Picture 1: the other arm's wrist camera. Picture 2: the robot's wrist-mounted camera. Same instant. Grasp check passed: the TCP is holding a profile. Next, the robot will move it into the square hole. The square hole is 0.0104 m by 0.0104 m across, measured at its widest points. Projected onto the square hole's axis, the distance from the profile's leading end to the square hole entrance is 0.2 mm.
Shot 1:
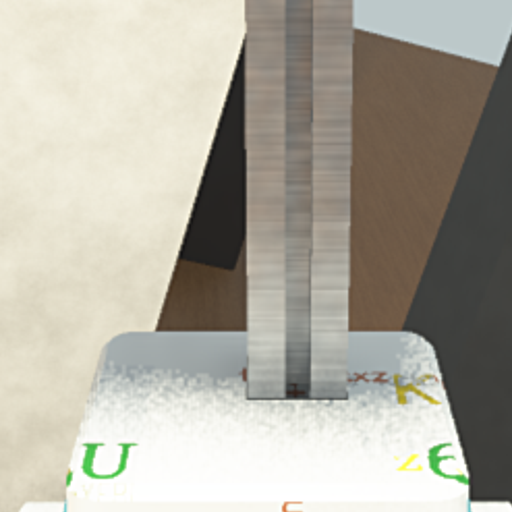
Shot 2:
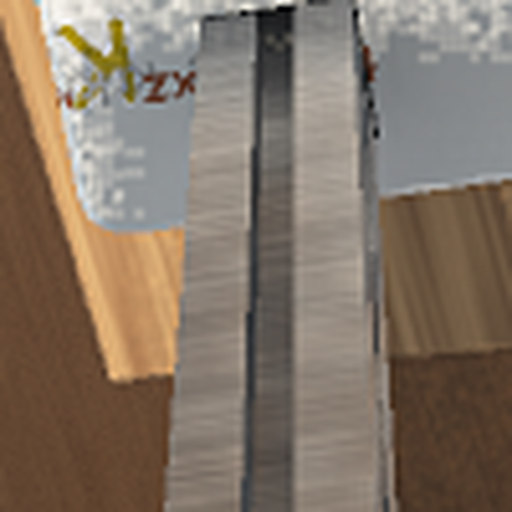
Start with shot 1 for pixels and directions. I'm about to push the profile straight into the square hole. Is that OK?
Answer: Yes. It's lined up and straight, so push it straight in.
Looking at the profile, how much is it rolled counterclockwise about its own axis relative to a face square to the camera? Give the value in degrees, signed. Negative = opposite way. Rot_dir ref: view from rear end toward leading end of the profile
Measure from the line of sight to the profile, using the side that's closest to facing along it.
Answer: 1.5
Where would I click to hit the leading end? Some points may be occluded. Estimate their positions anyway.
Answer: (296, 372)
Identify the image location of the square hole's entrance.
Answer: (296, 373)
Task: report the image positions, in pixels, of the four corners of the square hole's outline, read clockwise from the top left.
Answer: (247, 349), (342, 349), (348, 400), (245, 400)
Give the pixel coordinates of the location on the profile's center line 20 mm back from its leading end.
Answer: (297, 195)
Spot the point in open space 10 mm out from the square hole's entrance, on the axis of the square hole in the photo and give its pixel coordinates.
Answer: (296, 286)
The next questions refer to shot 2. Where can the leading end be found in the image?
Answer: (288, 78)
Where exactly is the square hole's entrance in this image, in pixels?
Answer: (288, 78)
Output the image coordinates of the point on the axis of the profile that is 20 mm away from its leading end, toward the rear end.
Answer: (287, 227)
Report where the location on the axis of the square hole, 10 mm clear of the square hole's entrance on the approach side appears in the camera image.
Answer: (288, 148)
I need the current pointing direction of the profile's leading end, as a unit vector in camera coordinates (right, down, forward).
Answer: [0.00, -0.27, 0.96]
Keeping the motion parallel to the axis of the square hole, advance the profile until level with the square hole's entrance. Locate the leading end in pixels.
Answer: (288, 77)
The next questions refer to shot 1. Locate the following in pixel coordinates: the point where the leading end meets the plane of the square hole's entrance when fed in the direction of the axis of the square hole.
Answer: (296, 373)
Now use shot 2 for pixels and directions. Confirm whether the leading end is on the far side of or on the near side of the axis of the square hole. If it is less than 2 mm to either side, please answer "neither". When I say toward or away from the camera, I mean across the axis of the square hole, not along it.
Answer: neither
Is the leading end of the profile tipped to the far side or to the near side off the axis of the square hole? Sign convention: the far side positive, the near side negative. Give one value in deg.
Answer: 0.0
